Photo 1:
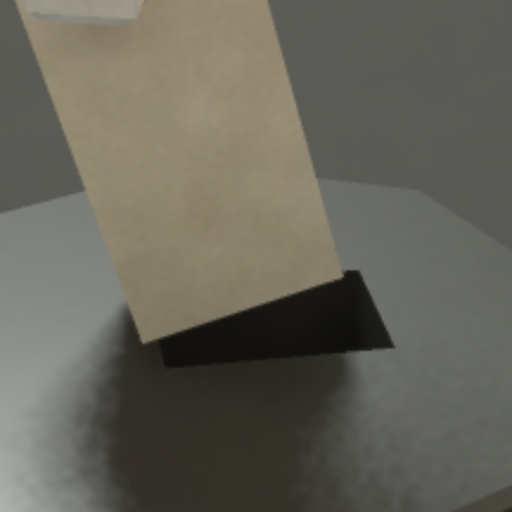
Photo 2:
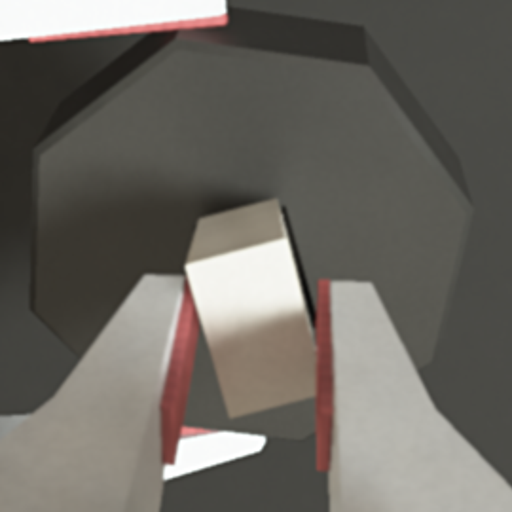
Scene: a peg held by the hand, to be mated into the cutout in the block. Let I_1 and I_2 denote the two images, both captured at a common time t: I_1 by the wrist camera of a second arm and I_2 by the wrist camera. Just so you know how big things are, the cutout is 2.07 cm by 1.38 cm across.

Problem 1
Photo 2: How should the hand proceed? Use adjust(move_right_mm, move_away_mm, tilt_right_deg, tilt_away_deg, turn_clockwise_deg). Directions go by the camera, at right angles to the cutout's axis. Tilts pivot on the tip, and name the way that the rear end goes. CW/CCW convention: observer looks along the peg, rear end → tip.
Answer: adjust(0.6, 3.1, -1, 17, 0)
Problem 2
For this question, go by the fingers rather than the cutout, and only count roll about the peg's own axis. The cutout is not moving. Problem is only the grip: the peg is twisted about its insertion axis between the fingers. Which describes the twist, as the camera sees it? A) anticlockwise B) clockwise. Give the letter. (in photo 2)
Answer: A
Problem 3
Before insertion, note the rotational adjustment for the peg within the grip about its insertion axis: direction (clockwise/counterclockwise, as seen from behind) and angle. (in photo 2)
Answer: Clockwise, 16°
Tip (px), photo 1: [233, 283]
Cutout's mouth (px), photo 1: [267, 316]
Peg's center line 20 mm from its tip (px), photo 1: [165, 74]
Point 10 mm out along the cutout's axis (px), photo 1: [269, 219]
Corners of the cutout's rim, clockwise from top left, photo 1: [145, 286], [358, 269], [395, 348], [164, 368]
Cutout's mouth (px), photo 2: [258, 277]
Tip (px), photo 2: [254, 270]
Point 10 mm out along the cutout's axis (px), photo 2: [255, 311]
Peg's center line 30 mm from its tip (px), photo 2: [256, 316]
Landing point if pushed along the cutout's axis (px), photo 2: [255, 259]
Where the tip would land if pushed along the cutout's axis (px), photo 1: [233, 316]
